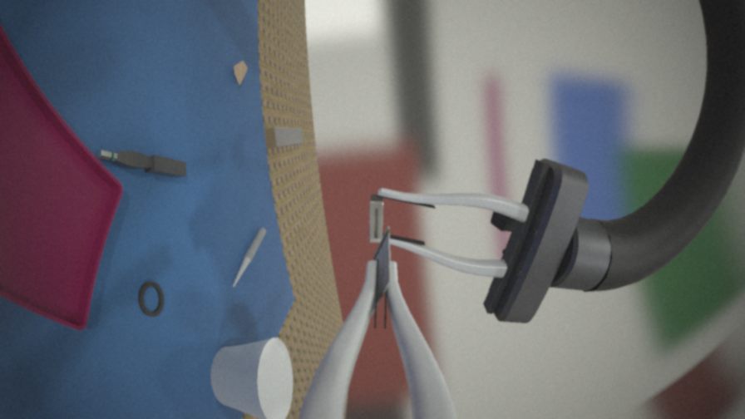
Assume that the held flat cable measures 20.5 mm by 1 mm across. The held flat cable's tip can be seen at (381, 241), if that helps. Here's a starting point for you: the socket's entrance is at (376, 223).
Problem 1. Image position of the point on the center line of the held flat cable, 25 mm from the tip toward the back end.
(380, 262)

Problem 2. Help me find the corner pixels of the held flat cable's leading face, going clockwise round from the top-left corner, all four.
(388, 225), (389, 226), (375, 255), (373, 254)

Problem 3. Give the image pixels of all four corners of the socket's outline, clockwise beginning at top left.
(374, 208), (378, 208), (377, 238), (374, 238)

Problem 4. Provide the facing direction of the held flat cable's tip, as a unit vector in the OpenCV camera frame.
[0.01, -0.29, 0.96]

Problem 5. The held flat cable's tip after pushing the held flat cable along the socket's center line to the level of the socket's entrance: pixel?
(382, 222)

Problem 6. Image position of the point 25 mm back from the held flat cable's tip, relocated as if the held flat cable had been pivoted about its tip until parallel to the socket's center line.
(380, 262)

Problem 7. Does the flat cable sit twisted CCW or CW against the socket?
It sits twisted 23° CW.

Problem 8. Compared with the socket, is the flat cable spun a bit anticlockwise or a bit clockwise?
clockwise

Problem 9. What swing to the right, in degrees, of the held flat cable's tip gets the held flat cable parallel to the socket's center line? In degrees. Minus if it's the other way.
0

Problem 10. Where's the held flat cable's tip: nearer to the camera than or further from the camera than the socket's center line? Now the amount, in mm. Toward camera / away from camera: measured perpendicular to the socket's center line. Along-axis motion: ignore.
1.1 mm nearer

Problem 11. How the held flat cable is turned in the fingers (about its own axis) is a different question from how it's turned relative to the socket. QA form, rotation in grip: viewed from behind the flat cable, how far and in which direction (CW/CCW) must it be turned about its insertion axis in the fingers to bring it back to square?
23° CCW

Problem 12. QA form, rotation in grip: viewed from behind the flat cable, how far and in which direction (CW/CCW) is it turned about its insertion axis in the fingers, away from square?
23° CW
